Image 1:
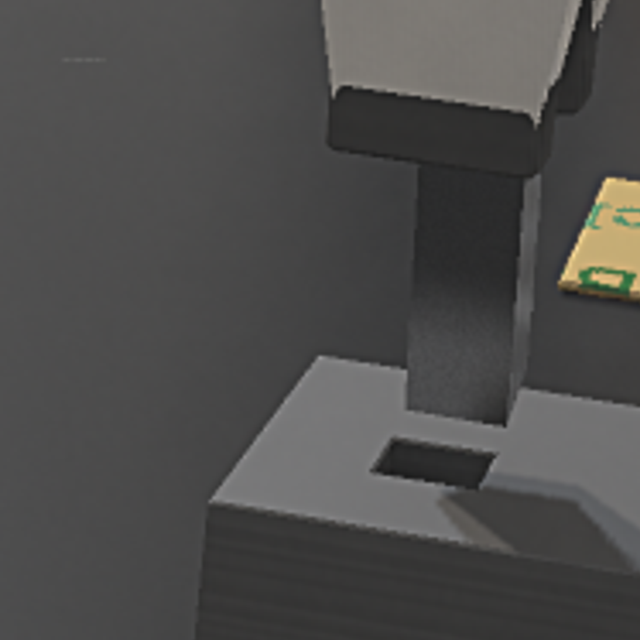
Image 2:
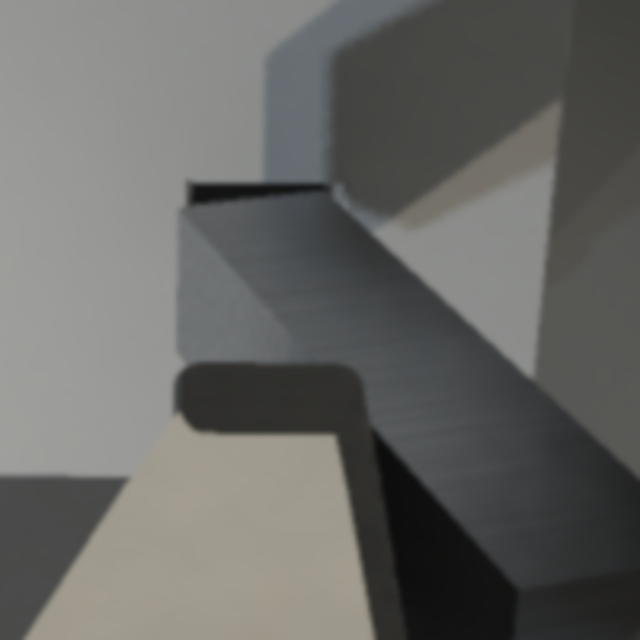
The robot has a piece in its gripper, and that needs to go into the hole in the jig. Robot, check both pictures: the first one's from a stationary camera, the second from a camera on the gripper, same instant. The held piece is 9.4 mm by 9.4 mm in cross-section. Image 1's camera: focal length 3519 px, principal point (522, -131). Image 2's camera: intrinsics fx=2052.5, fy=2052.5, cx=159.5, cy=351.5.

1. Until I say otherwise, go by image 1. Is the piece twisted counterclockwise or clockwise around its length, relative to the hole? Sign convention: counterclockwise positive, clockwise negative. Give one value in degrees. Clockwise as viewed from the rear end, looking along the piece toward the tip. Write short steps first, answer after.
Across its tip, its midline runs from (416, 379) to (517, 396)
Matched to the hole, that would run from (416, 379) to (517, 396)
So it's rolled about 0°
Answer: 0
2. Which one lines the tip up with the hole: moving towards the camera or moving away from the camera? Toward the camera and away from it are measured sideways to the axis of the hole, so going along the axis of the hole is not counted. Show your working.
Image 1: tip at (466, 387), hole at (435, 463)
Image 2: tip at (250, 271), hole at (265, 254)
Let g be the gap along the axis, d the offset away from image 1's camera, and s the offset to the right in image 1
s ≈ 2.1 mm
In image 1 it looks 7.0 mm out along the axis: 0.94 g + 0.35 d = 7.0
In image 2 it looks -1.0 mm across the axis (right is positive): -1.0 d - 0.05 s = -1.0
Solving: g = 7.1 mm, d = 0.9 mm
Answer: Towards
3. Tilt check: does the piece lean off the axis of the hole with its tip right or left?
Right
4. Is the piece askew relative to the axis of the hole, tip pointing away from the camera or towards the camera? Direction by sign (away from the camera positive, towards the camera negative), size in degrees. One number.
18
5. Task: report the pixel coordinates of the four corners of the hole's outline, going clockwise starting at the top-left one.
(394, 437), (495, 454), (477, 489), (372, 471)
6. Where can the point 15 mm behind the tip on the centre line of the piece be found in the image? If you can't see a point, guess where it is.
(475, 252)
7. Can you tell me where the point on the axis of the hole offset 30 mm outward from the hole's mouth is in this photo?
(469, 145)
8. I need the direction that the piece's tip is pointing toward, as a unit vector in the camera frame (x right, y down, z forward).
[-0.06, 0.87, 0.49]
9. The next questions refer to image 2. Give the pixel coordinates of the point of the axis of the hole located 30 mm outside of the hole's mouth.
(284, 490)
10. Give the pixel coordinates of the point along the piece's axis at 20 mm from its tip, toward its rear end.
(383, 417)
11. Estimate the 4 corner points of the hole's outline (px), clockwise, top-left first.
(191, 183), (344, 185), (337, 323), (189, 321)
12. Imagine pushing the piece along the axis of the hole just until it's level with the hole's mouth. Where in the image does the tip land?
(247, 226)
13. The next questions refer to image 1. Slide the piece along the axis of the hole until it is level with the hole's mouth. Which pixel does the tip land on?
(458, 462)
